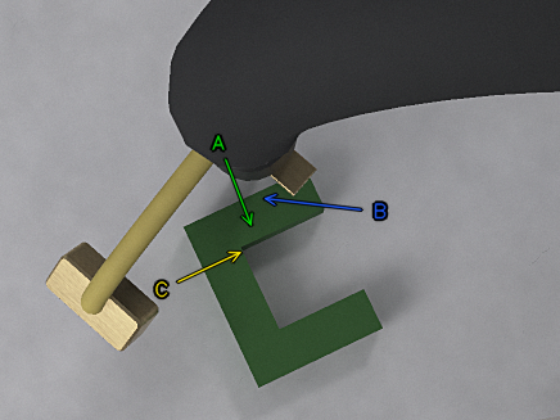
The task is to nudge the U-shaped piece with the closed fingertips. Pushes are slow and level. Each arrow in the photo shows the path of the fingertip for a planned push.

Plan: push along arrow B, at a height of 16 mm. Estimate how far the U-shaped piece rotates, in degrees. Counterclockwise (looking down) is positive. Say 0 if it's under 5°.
26
